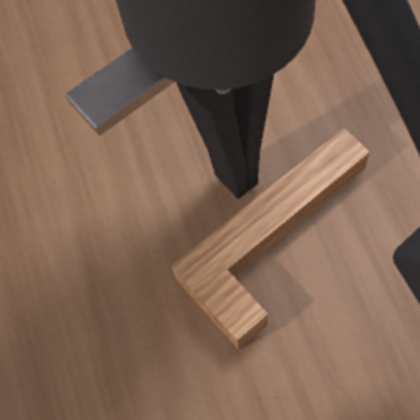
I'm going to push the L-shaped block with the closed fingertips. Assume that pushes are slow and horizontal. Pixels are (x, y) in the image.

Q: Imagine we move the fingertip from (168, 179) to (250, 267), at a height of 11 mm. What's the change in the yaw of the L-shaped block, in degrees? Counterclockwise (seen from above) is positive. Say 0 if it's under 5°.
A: 27
